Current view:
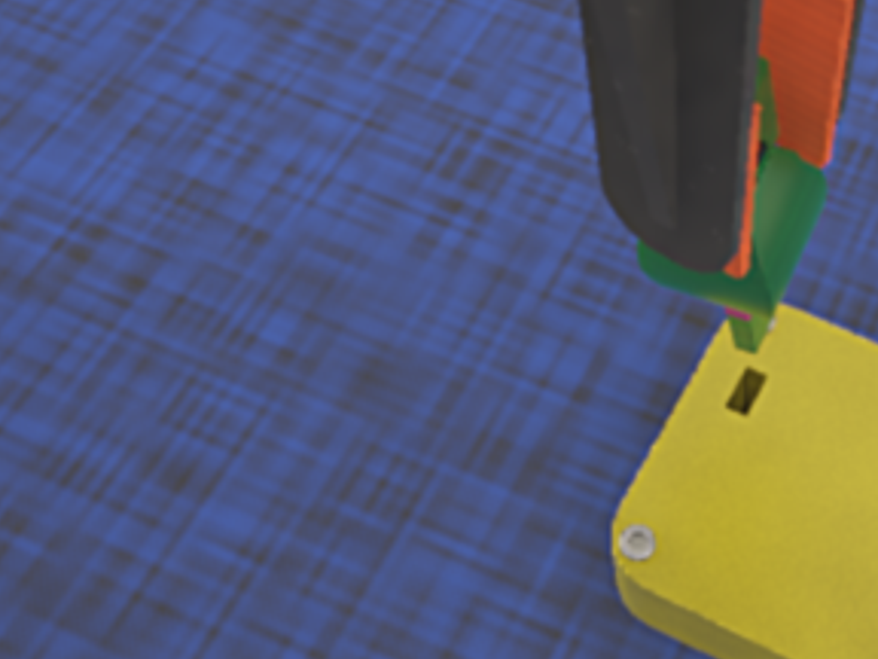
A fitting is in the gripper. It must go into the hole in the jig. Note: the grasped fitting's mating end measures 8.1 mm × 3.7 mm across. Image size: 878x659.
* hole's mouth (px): (746, 391)
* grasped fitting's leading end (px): (755, 330)
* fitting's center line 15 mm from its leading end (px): (744, 278)
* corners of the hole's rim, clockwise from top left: (746, 365), (769, 375), (746, 417), (724, 407)
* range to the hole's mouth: 22.7 cm
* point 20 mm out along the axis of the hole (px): (751, 334)
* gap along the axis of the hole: 24.5 mm
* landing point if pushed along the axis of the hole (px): (749, 401)
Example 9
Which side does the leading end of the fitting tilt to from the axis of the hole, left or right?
right
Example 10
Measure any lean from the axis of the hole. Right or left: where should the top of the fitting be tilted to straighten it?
right
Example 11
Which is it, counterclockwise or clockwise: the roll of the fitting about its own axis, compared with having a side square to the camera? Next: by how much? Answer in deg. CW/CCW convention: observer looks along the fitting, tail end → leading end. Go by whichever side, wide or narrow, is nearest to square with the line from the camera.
clockwise, 32.7 degrees
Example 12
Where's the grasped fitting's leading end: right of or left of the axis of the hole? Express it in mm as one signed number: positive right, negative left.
0.6
